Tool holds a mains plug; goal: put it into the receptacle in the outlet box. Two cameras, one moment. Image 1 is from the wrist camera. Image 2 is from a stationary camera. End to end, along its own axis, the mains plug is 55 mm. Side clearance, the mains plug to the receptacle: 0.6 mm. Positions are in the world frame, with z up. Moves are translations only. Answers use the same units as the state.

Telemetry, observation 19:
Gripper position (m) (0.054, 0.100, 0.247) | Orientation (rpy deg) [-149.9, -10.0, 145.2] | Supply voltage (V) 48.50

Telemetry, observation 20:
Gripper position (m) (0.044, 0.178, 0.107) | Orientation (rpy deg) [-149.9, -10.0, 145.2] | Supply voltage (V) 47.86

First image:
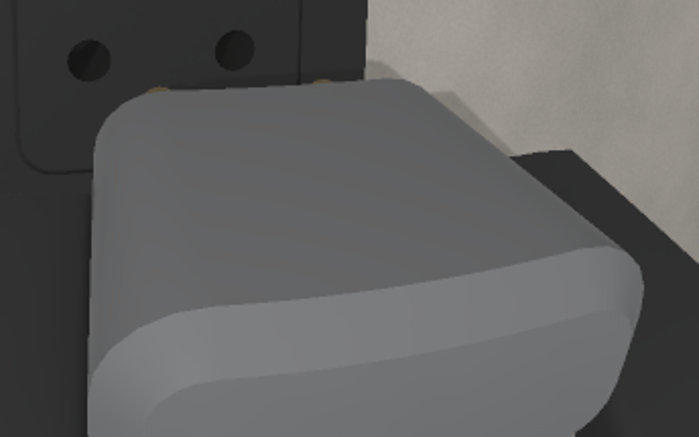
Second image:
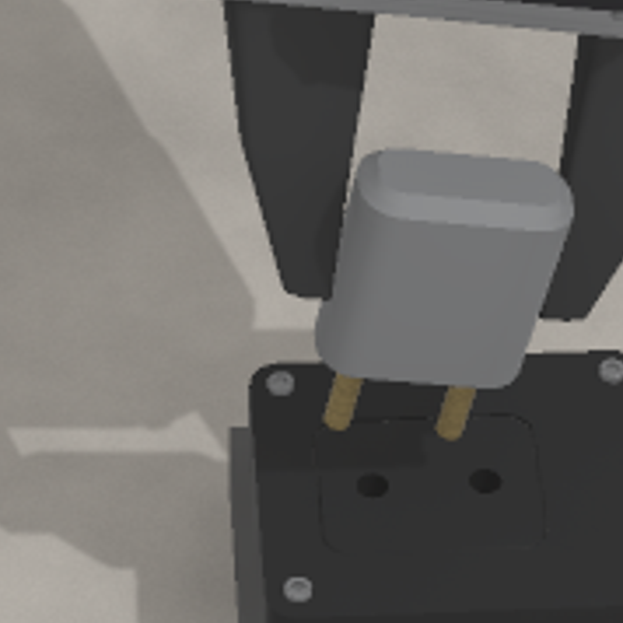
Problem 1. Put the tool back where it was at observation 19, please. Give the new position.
(0.054, 0.100, 0.247)

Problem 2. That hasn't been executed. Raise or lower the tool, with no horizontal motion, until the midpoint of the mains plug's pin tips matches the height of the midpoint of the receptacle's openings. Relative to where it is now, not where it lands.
(0.000, 0.000, -0.011)
